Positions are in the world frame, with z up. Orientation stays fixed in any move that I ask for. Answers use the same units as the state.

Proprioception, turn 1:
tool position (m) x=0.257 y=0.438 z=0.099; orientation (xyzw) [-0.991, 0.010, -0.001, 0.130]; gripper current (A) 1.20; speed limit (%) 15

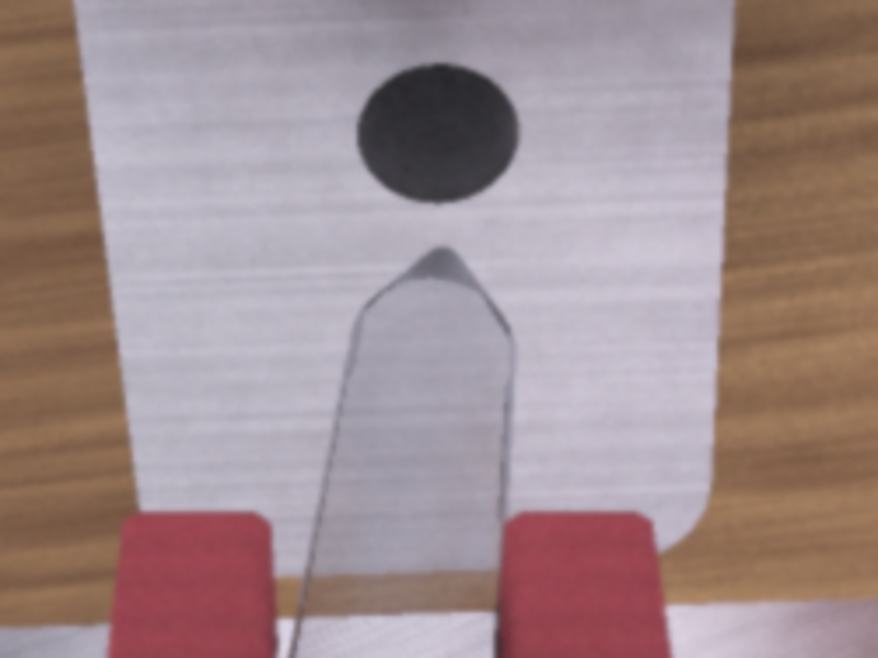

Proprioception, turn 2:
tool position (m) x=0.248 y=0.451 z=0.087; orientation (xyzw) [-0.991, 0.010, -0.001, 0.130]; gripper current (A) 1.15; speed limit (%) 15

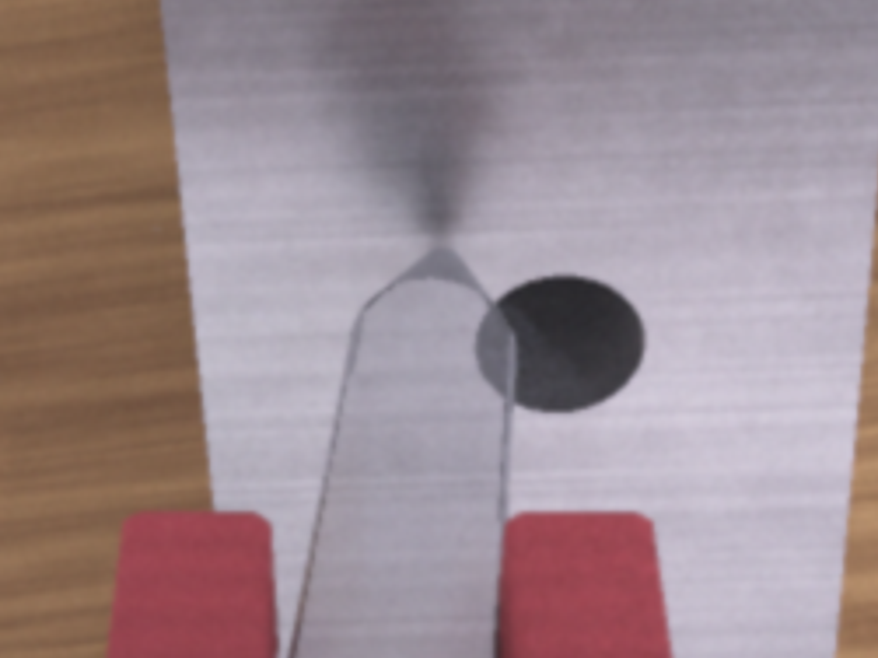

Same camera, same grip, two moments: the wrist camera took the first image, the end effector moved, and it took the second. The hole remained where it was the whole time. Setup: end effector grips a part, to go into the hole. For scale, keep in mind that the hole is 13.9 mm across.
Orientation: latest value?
[-0.991, 0.010, -0.001, 0.130]
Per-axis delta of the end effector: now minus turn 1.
x=-0.009 y=0.013 z=-0.012
